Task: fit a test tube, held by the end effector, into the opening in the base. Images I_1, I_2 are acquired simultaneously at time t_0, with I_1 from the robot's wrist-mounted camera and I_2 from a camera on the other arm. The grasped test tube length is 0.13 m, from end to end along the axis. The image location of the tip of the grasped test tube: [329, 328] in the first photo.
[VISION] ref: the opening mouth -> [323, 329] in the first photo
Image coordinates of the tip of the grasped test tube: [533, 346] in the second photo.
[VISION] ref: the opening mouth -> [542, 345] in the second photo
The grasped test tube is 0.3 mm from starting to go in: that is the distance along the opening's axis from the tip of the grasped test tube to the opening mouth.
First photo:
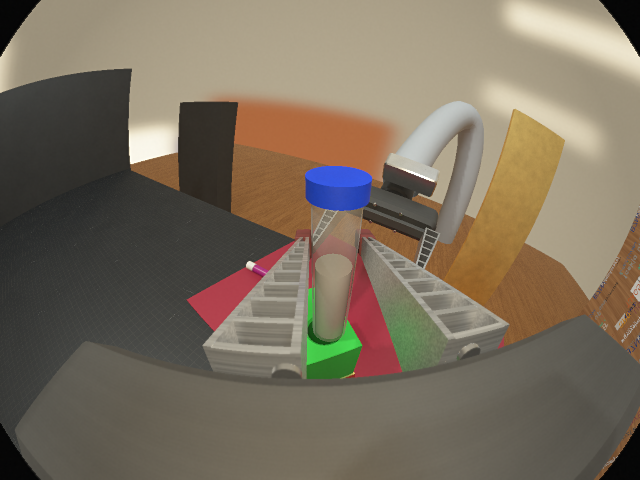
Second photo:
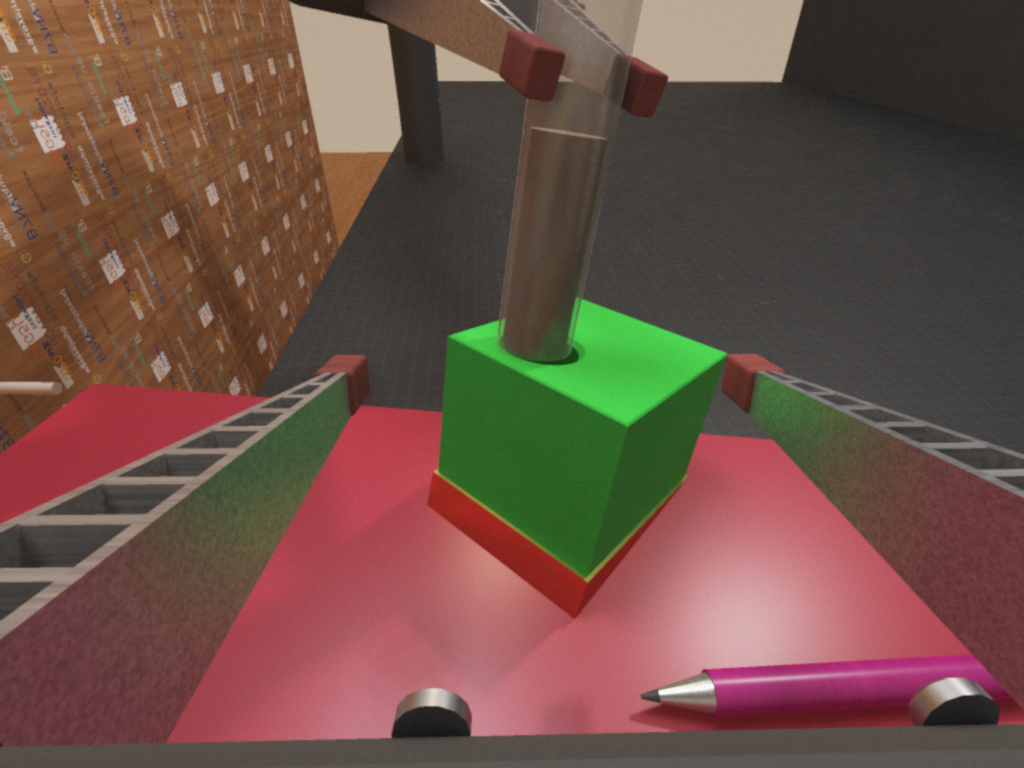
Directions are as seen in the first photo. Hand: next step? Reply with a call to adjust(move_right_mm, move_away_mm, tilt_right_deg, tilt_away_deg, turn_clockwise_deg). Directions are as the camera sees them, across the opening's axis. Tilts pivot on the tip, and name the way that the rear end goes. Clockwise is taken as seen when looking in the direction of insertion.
adjust(-4.3, -0.9, 0, -1, 0)
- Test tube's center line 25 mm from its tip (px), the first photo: [330, 310]
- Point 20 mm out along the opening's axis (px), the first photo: [324, 315]
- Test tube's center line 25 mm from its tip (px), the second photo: [544, 281]
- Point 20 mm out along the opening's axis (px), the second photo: [551, 294]
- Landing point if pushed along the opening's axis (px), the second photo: [533, 347]
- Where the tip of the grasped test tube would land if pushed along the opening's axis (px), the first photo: [329, 328]
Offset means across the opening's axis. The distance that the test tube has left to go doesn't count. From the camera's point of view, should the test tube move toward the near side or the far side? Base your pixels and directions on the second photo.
Toward the far side.
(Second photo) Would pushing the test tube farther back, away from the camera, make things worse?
No
